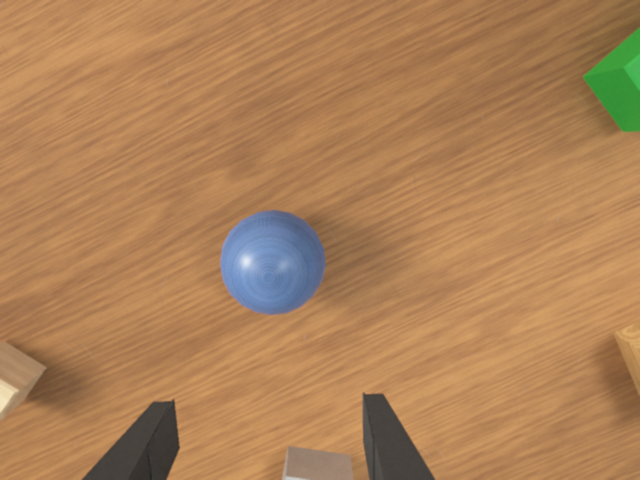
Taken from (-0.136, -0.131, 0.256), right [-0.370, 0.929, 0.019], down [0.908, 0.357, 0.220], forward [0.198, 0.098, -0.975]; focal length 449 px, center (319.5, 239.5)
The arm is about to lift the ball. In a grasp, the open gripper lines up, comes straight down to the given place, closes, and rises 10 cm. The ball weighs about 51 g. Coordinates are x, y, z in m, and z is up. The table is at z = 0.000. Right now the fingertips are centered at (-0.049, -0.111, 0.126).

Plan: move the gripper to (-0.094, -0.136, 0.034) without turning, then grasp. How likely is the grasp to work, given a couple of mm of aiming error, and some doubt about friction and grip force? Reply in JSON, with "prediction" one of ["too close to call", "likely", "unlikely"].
{"prediction": "too close to call"}

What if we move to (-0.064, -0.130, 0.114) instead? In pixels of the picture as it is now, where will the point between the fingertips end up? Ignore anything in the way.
(235, 342)

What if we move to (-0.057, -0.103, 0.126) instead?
(302, 405)

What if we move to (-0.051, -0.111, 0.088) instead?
(280, 357)

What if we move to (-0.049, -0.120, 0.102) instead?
(252, 373)

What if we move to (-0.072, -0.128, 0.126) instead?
(243, 340)

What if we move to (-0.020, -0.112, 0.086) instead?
(253, 418)
